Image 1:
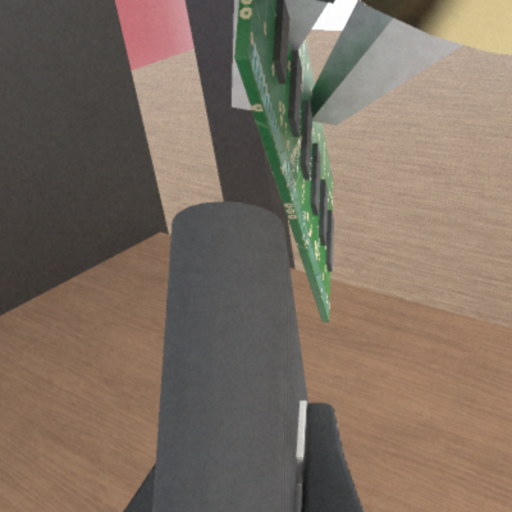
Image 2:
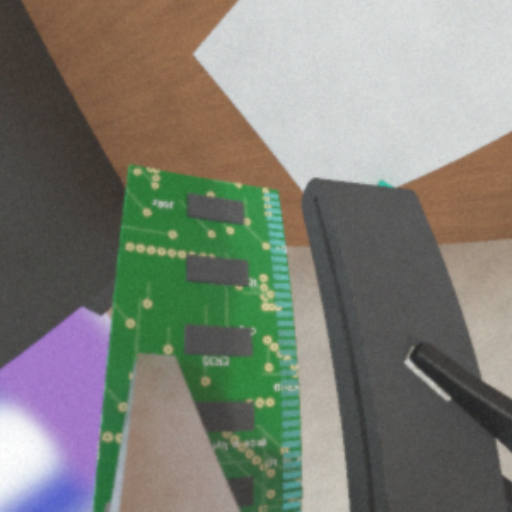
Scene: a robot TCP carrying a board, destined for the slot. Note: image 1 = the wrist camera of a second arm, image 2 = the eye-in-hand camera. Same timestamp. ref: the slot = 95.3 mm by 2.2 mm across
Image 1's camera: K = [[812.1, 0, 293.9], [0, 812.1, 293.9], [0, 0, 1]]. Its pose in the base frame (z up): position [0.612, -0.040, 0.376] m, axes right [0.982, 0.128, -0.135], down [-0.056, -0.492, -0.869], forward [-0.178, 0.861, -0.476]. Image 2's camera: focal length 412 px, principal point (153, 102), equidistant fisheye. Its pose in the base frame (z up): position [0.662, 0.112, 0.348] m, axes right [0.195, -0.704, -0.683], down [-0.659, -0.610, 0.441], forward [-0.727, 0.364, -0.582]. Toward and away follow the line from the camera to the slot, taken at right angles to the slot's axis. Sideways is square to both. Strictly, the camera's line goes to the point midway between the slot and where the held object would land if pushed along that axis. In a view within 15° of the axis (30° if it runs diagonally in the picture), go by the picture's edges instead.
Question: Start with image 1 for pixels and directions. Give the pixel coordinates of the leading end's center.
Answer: (296, 233)

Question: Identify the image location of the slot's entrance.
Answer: (270, 343)

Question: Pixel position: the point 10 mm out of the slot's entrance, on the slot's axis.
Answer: (271, 287)

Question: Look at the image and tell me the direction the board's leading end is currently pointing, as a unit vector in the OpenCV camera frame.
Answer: [-0.04, 0.94, -0.34]

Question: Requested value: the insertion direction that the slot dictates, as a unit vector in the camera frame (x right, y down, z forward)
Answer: [-0.01, 0.94, -0.35]

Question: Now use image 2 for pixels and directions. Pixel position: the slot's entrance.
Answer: (353, 366)

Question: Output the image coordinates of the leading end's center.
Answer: (298, 399)

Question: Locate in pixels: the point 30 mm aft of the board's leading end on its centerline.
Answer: (135, 399)

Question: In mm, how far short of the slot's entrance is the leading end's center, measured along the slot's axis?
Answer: 17.2 mm

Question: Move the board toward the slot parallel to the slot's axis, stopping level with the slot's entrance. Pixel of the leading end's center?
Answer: (370, 389)

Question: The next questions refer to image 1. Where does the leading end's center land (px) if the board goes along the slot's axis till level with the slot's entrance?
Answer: (296, 331)

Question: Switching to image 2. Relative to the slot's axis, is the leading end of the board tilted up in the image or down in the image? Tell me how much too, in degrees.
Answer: Down, 0.5°

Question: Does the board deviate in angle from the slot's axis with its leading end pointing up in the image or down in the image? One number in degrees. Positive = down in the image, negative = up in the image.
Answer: 0.5

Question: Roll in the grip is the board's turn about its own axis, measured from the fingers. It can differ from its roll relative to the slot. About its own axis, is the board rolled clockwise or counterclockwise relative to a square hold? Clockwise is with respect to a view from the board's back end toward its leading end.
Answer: Clockwise

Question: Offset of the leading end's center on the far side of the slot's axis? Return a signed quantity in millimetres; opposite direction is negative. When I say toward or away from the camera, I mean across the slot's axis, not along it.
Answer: -5.8

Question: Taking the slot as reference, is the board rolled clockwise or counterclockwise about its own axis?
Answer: Clockwise

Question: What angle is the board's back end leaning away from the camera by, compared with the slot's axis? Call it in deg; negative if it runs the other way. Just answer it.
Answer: -1.9

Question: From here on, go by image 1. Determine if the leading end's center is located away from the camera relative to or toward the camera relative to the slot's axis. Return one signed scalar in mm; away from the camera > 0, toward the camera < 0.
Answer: -6.9

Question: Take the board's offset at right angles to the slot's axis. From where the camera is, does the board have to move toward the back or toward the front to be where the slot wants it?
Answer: back
